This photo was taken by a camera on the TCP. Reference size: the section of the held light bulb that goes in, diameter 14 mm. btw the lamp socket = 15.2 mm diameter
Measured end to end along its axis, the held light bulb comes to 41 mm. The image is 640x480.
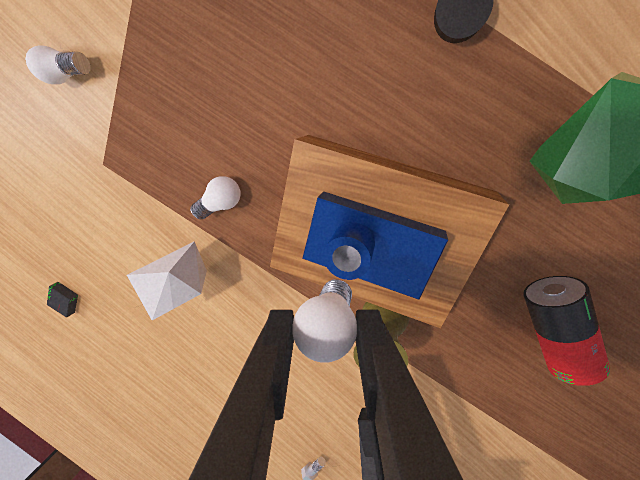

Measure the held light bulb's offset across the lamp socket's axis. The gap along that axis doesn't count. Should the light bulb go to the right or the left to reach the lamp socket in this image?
The left
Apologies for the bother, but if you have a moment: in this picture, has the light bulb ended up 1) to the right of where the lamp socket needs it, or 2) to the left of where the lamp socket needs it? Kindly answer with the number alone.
1
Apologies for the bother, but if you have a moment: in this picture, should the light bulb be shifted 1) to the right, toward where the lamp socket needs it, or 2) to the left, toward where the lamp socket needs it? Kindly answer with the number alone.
2
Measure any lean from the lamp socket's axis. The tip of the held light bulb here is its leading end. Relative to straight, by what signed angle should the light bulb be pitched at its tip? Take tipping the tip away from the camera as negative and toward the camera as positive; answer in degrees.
+7°
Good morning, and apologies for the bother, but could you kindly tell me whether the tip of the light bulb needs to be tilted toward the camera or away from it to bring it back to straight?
Toward
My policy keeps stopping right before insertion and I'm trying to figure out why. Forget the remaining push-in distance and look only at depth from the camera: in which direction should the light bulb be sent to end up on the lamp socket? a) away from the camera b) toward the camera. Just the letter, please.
b
